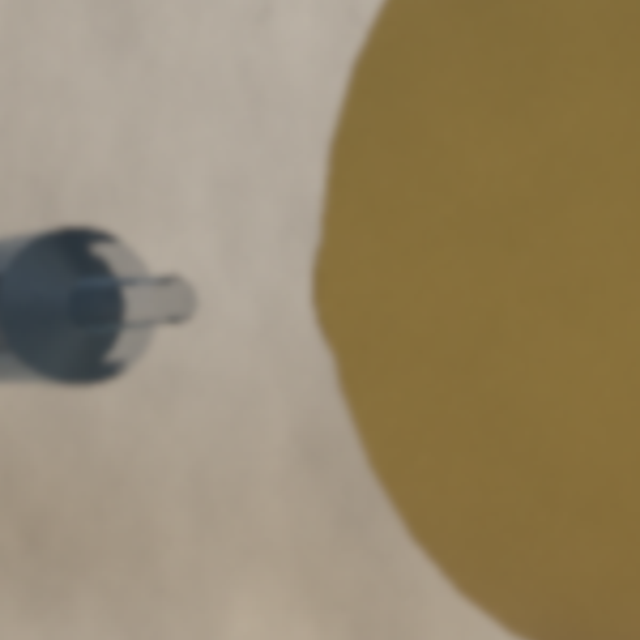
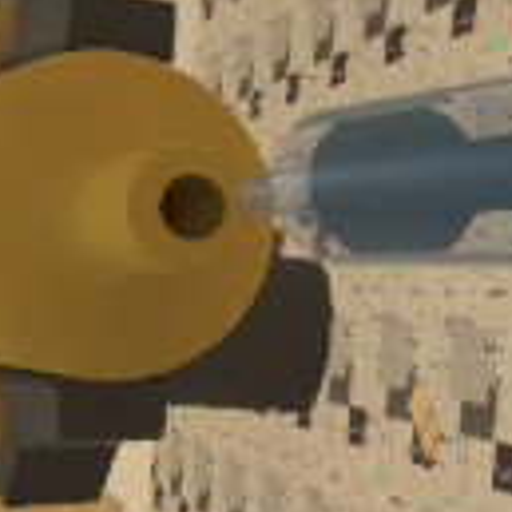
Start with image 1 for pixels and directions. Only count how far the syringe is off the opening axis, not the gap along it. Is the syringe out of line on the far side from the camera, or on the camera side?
On the camera side, 3.6 mm.
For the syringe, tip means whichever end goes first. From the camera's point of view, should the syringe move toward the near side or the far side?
Toward the far side.
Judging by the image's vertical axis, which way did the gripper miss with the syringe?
Up
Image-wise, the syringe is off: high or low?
High
